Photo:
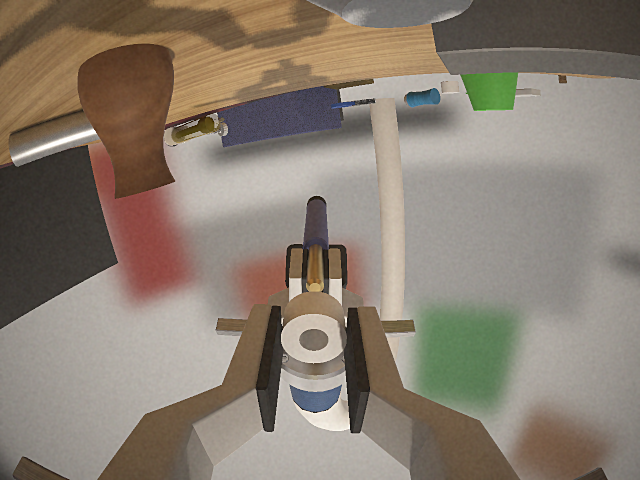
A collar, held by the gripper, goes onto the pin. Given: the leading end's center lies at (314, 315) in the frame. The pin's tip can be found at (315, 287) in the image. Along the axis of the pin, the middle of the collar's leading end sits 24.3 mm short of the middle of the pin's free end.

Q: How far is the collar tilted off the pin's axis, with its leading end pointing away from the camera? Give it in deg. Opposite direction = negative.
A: 2
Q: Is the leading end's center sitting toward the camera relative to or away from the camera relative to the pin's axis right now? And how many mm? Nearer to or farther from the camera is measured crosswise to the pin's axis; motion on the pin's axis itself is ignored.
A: Toward, 6 mm
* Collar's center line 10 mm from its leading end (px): (313, 337)
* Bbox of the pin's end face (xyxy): [309, 283, 320, 292]
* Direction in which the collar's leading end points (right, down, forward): [-0.01, -0.39, 0.92]
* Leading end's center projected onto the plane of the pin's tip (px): (315, 274)
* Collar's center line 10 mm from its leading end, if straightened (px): (313, 338)
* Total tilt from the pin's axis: 2 deg
